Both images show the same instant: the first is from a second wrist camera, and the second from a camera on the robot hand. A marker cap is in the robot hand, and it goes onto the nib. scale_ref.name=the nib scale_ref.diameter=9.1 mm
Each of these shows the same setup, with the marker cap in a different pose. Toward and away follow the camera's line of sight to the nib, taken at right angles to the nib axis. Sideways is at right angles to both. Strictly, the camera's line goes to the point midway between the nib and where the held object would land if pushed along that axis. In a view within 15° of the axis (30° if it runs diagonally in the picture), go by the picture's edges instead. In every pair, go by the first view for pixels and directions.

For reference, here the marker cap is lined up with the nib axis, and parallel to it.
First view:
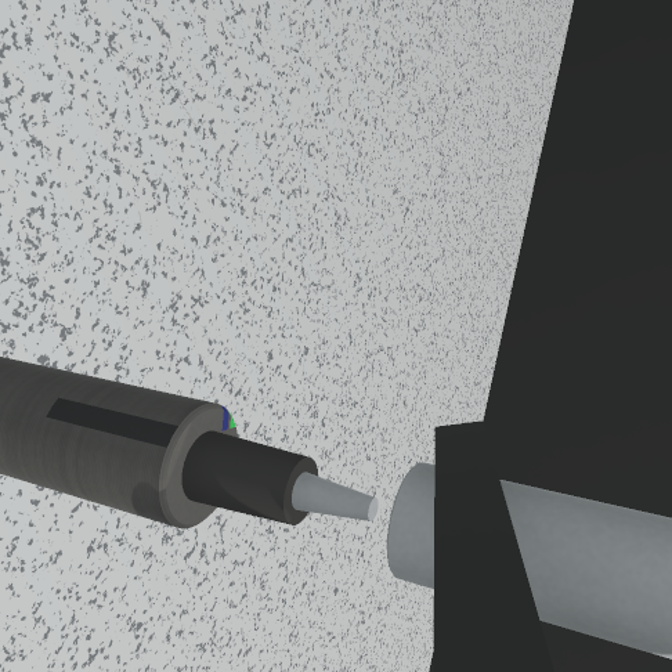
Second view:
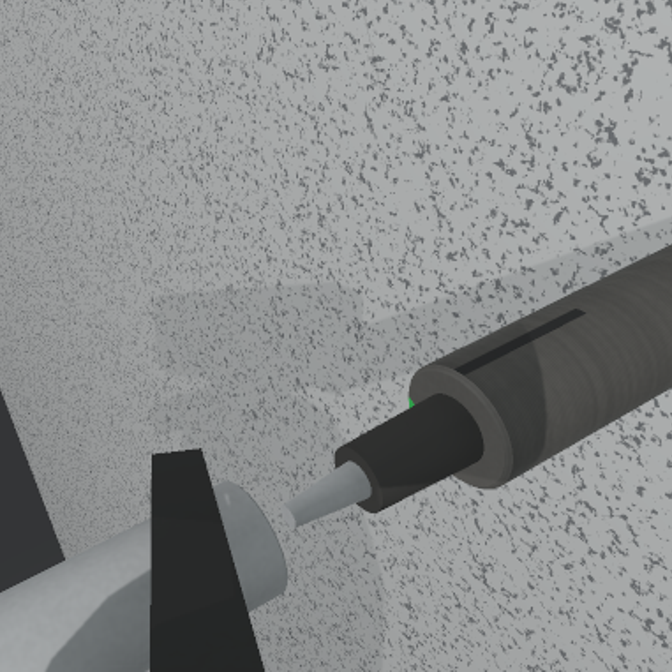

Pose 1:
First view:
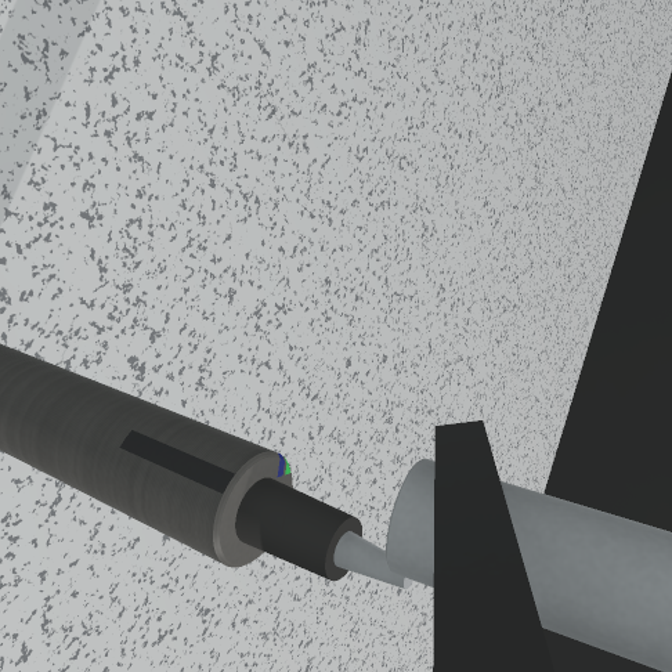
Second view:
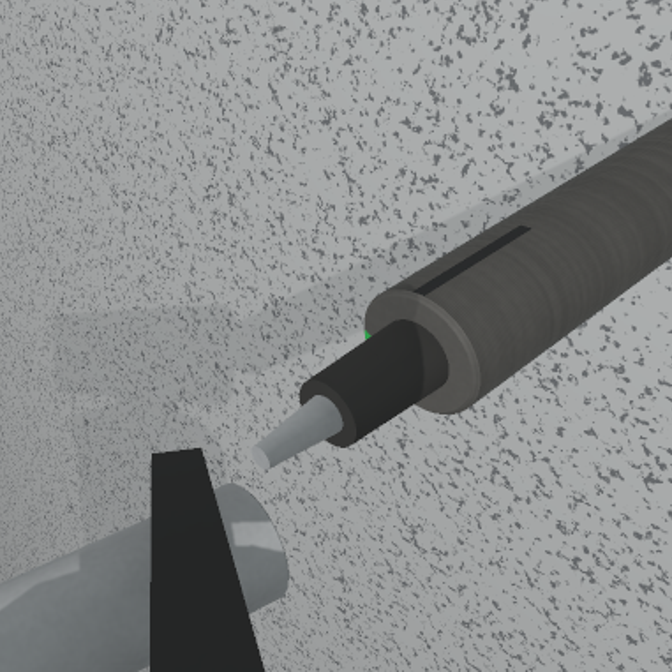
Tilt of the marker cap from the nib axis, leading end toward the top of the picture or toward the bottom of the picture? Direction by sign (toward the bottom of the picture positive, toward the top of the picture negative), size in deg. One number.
+3

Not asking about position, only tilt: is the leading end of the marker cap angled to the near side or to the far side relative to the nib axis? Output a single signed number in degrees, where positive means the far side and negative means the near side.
-8
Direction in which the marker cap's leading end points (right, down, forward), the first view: [-0.91, -0.17, 0.39]

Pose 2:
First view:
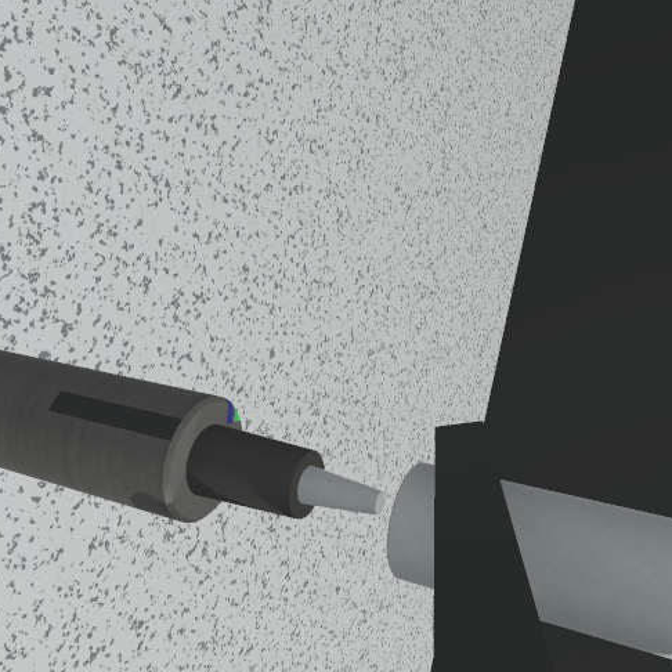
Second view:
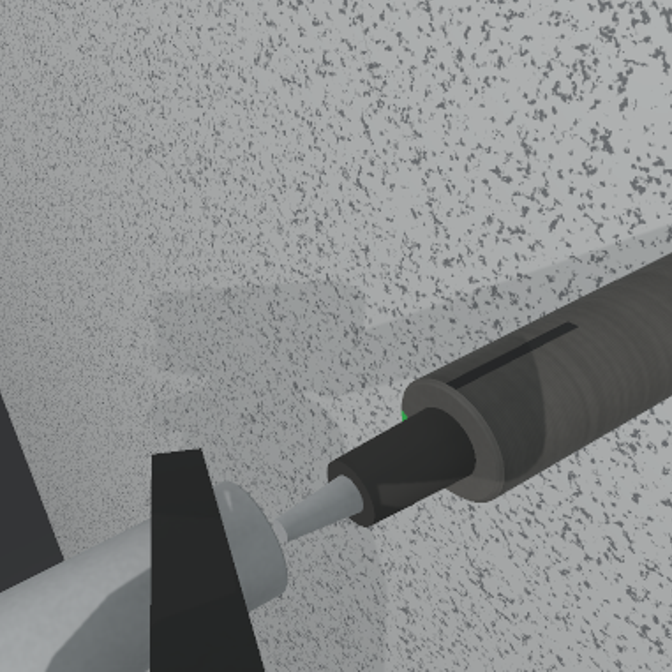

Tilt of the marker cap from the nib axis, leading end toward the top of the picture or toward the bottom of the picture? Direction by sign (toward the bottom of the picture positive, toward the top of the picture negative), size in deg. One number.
0

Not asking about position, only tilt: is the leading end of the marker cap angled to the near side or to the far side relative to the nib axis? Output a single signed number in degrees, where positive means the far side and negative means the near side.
0
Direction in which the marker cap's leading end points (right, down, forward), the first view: [-0.90, -0.09, 0.42]
